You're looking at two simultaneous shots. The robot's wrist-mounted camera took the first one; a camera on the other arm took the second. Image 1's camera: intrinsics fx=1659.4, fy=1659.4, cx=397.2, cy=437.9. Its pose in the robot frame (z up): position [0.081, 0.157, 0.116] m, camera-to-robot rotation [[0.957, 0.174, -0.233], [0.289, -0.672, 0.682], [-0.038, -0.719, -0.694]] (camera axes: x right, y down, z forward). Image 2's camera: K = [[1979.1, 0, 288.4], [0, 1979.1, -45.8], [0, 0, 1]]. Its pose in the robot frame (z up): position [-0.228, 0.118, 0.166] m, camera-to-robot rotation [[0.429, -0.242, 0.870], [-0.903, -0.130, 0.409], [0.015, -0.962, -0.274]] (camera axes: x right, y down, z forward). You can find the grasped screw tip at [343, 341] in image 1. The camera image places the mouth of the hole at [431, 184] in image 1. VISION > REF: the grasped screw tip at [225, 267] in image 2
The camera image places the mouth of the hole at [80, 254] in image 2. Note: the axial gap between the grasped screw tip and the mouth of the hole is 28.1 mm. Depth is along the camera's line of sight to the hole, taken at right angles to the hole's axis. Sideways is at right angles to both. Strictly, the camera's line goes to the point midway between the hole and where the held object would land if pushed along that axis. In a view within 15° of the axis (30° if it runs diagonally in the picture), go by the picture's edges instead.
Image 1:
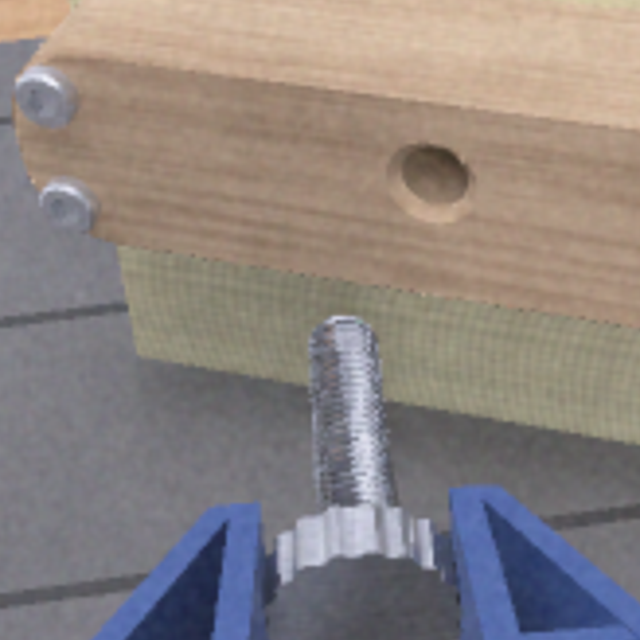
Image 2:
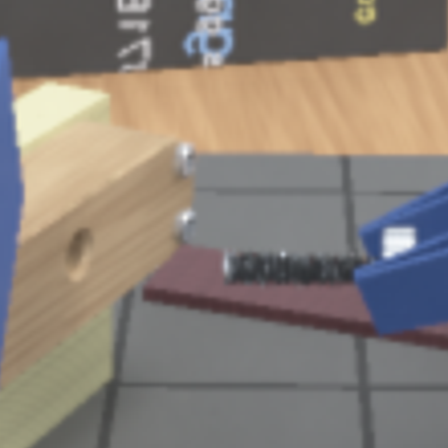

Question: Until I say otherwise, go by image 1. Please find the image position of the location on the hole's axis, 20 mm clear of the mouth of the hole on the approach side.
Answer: [369, 311]
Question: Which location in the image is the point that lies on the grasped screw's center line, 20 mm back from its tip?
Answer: [355, 508]
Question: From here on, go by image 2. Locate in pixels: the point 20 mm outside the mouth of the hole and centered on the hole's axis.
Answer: [181, 277]
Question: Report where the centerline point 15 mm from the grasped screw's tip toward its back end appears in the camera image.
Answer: [314, 270]
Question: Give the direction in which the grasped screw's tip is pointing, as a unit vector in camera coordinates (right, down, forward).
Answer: [-1.00, -0.01, 0.08]
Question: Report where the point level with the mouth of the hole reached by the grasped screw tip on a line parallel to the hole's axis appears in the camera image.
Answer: [80, 236]
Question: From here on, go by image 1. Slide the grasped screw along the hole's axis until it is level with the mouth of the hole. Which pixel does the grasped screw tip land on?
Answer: [434, 156]
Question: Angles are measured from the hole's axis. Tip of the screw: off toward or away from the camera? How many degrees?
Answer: Away, 10°
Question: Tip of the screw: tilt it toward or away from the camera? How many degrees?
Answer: Toward, 10°
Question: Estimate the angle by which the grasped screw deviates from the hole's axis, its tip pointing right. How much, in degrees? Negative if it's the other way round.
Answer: -19
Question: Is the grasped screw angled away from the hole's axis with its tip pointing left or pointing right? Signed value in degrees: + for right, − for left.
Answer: -19
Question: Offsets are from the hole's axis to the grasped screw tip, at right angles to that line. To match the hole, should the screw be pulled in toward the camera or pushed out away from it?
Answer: Pushed out
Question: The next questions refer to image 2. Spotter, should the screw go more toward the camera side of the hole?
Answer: No
